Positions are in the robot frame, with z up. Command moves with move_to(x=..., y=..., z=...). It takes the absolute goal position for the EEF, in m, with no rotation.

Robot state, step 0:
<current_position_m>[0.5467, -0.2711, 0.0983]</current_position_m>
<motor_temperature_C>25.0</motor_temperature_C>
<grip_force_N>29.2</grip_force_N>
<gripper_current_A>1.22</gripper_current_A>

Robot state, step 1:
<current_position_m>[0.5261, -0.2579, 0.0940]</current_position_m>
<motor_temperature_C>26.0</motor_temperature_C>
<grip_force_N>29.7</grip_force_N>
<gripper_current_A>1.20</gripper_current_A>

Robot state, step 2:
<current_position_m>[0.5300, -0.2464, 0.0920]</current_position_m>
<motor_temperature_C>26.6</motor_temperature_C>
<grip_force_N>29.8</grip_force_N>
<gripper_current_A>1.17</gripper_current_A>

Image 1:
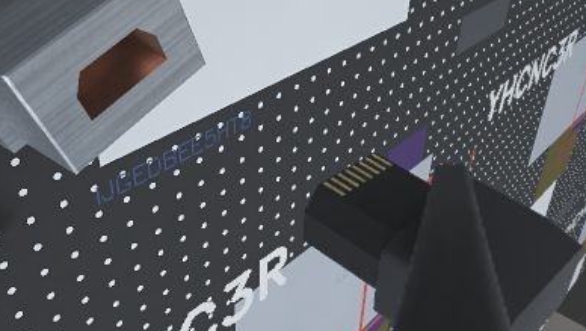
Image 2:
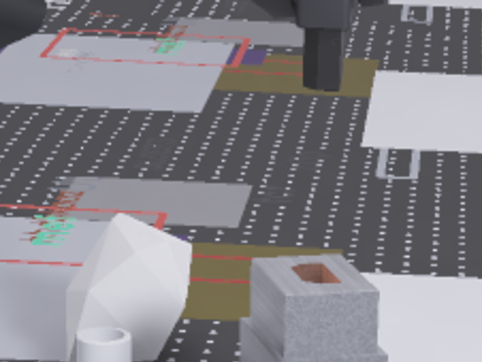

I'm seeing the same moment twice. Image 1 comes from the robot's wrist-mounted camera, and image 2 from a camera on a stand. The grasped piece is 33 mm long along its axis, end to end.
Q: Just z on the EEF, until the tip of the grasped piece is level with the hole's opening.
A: move_to(x=0.5300, y=-0.2464, z=0.0466)

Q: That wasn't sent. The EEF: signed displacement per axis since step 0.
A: [-0.0167, 0.0247, -0.0063]

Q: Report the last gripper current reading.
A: 1.17 A
